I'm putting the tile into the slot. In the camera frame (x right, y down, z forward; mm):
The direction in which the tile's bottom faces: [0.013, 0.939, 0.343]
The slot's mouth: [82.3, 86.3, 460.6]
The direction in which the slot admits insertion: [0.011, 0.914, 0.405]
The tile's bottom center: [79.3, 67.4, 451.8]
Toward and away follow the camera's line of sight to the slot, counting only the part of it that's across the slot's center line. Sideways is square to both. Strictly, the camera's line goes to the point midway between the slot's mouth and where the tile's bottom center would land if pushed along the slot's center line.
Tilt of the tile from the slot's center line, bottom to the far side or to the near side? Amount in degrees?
Near side, 4 degrees
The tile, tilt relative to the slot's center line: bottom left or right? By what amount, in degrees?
Right, 1 degree
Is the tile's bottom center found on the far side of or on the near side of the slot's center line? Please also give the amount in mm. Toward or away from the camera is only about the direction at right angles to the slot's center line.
Near side, 0.9 mm
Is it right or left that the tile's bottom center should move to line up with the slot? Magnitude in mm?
Right, 2.7 mm
